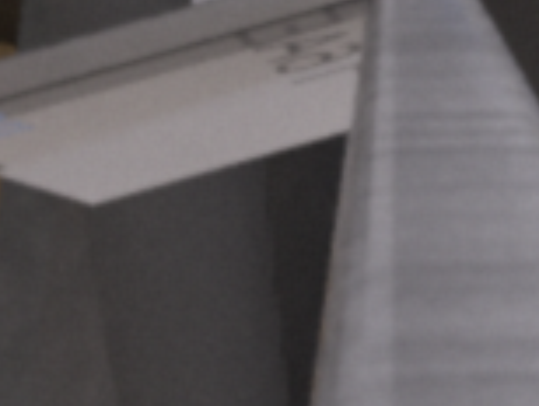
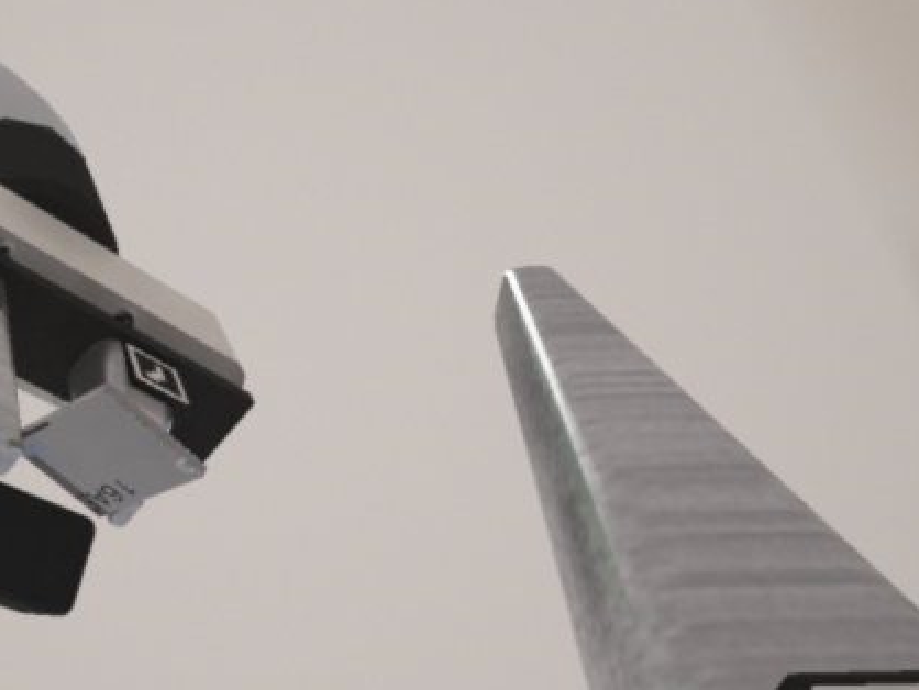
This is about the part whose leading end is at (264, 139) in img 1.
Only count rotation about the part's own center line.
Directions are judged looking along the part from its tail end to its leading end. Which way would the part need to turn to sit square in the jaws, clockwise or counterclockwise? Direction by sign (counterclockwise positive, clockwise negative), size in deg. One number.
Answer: -15.5

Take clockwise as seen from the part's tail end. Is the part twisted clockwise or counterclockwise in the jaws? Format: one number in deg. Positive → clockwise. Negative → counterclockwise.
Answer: -15.5

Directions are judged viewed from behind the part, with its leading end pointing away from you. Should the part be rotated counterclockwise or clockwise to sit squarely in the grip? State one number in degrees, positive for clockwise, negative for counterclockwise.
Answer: 15.5
